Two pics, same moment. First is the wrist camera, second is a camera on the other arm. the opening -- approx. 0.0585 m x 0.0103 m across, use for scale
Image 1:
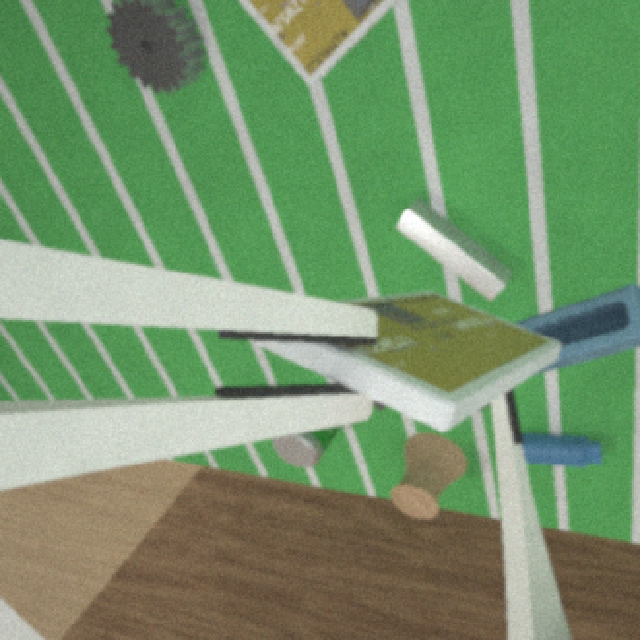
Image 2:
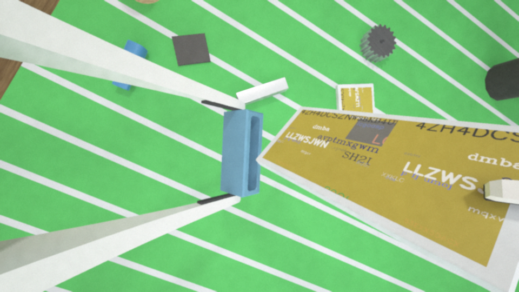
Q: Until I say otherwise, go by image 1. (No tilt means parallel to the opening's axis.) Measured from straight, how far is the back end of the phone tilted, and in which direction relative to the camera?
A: 15°, toward the camera
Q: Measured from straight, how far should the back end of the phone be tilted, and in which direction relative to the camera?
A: 15°, away from the camera
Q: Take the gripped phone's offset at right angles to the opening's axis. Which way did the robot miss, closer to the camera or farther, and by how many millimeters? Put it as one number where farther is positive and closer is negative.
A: +17 mm
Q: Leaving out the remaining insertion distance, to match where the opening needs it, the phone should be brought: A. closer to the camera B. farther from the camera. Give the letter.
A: A
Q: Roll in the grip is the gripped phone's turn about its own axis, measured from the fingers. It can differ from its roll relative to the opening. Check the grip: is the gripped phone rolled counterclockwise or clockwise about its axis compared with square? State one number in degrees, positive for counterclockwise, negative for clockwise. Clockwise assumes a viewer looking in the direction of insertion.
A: -18
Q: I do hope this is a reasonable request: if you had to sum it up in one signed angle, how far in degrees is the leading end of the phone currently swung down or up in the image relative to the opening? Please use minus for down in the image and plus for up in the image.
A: +7°
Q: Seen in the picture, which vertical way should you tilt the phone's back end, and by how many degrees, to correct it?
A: Up, 7°
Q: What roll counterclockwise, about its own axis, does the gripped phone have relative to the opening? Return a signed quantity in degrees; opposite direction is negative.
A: -38
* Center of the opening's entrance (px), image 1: [556, 334]
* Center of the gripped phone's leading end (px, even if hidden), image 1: [492, 324]
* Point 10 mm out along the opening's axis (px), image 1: [544, 332]
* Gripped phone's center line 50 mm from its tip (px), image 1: [442, 338]
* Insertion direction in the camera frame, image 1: [0.57, 0.01, 0.82]
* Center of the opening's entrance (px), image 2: [254, 153]
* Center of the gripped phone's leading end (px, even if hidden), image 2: [280, 134]
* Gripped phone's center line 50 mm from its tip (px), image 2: [342, 151]
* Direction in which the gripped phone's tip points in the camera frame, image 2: [-0.59, -0.25, 0.77]
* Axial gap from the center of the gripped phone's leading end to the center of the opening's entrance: 20 mm
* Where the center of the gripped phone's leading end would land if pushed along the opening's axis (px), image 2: [261, 134]
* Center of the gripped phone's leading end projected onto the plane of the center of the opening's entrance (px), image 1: [518, 327]
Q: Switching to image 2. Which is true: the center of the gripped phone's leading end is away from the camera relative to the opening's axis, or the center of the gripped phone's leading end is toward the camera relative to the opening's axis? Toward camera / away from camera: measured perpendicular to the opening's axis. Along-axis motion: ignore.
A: Away
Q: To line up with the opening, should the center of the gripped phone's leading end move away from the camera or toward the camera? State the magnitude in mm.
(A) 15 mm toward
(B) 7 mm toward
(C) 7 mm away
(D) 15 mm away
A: B
